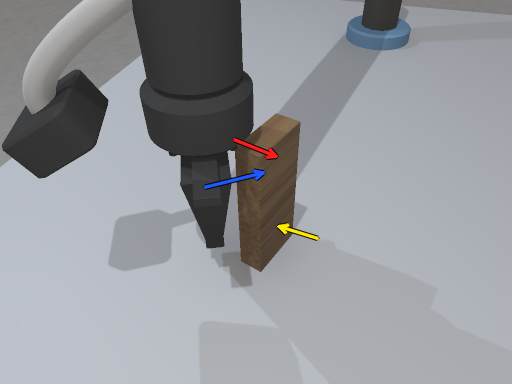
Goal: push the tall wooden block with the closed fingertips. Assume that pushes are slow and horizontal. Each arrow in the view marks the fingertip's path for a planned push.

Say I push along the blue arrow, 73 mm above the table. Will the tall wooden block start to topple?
Yes.
